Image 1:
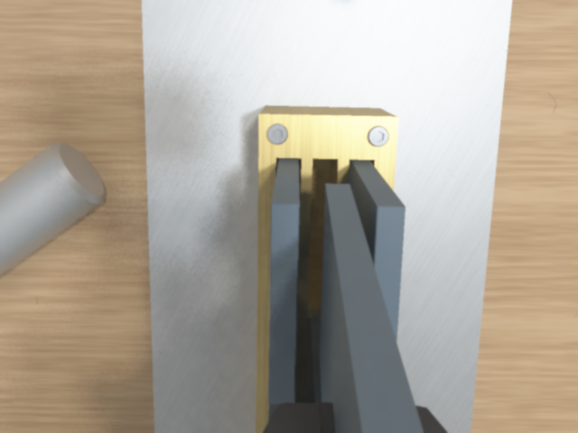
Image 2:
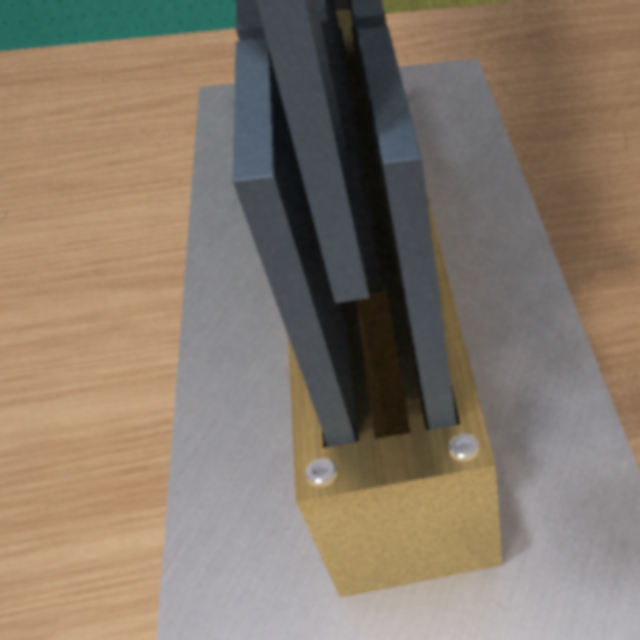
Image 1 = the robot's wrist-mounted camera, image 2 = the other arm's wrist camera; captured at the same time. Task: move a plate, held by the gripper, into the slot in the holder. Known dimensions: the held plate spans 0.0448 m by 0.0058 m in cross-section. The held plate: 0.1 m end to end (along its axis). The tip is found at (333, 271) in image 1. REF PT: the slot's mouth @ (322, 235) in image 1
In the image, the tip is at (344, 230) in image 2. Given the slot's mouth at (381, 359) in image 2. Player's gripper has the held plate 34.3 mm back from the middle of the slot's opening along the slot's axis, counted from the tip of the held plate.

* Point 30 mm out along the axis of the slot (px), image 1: (327, 266)
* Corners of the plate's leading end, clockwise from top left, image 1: (325, 183), (349, 184), (341, 352), (319, 351)
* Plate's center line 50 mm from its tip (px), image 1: (347, 377)
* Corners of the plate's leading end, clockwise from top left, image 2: (323, 174), (351, 171), (369, 298), (335, 303)
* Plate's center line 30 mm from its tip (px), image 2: (305, 61)
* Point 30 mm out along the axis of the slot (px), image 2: (355, 248)
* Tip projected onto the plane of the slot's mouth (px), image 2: (375, 360)
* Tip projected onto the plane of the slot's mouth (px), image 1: (327, 235)
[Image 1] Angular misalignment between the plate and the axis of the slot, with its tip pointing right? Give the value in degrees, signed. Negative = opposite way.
+1
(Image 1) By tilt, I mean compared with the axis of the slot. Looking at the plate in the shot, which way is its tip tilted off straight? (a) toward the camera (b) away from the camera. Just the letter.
a
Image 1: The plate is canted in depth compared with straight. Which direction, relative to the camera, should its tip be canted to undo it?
Away from the camera
